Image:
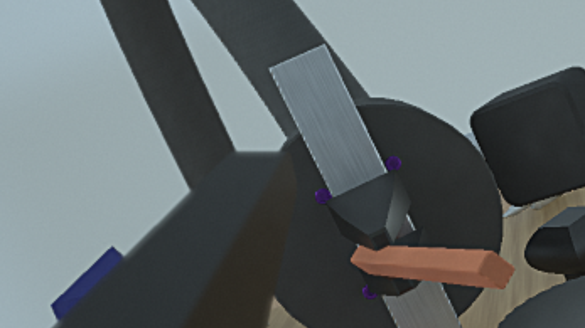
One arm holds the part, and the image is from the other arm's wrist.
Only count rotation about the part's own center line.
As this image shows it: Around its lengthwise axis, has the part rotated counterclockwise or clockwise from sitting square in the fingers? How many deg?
29° counterclockwise
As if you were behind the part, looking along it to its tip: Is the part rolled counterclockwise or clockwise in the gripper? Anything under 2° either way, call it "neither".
Clockwise
